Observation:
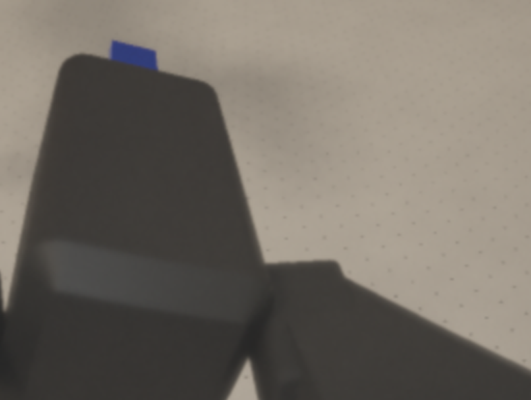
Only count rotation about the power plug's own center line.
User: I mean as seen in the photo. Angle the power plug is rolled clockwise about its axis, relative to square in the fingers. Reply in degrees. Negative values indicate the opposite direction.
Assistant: 14
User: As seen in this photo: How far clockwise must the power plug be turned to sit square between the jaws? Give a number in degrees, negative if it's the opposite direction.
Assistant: -14
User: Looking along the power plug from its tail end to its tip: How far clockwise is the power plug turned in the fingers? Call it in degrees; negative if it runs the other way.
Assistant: 14
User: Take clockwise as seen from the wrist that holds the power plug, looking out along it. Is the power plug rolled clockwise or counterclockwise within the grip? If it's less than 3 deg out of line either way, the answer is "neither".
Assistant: Clockwise
